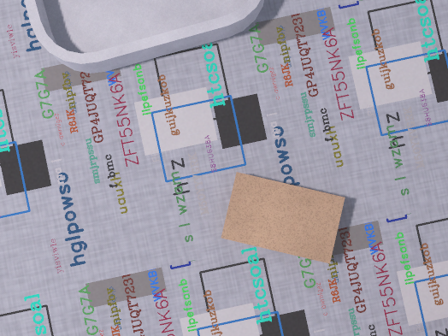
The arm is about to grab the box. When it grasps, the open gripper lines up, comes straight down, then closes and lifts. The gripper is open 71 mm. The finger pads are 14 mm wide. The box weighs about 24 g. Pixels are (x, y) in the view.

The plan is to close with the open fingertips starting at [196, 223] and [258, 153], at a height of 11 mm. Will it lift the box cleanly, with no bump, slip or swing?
No
